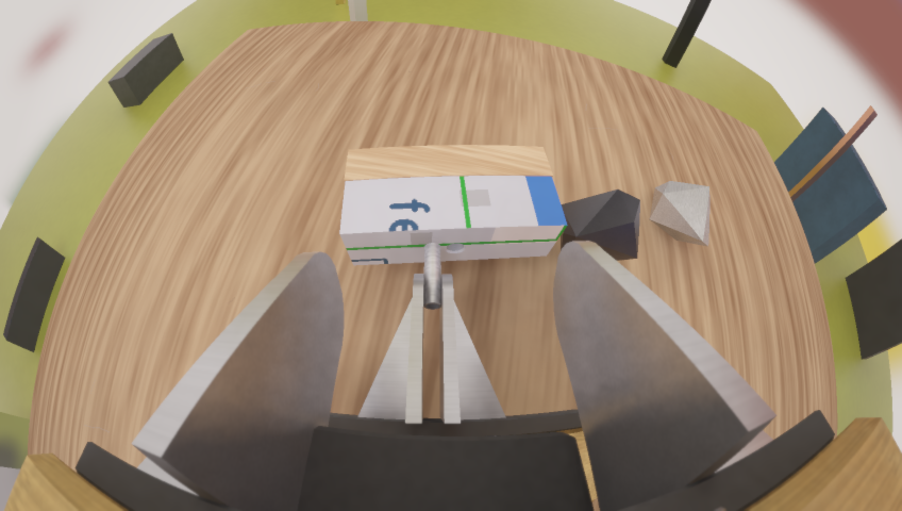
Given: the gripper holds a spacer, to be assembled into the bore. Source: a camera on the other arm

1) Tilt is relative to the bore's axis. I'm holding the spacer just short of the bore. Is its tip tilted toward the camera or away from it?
Away from the camera.
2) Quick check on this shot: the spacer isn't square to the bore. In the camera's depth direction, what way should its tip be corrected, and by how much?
Toward the camera, 5°
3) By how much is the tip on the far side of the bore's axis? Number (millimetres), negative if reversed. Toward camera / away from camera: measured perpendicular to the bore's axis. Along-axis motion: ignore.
-7.3
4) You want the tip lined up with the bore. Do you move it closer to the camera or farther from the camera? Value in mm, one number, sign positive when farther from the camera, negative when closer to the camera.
7.3
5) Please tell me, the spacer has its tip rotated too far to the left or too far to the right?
Too far to the right.
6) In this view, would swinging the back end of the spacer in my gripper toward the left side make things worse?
Yes
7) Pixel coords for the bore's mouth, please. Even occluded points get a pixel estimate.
[455, 248]
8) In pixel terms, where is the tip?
[432, 247]
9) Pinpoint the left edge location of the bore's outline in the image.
[446, 249]
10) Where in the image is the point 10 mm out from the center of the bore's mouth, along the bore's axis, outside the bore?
[457, 270]
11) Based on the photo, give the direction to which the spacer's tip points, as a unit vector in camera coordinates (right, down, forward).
[-0.03, -0.85, 0.53]
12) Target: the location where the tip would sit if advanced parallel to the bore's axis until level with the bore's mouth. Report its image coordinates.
[432, 241]
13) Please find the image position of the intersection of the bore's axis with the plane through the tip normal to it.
[456, 254]
